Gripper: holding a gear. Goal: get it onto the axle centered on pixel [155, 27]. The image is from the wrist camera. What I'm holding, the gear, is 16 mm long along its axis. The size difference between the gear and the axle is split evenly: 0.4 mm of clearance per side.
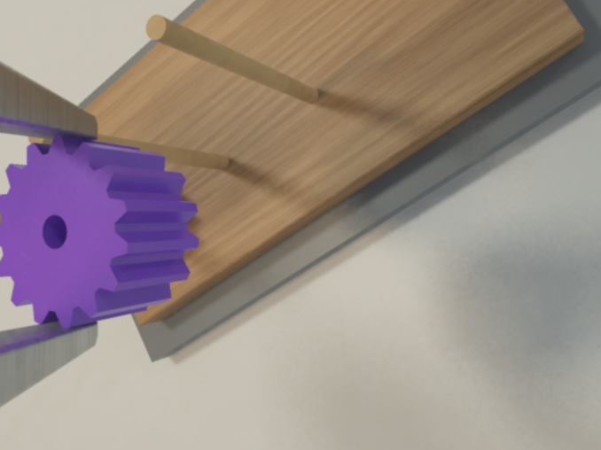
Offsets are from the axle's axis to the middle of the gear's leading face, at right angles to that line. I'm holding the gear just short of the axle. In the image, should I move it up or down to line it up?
up
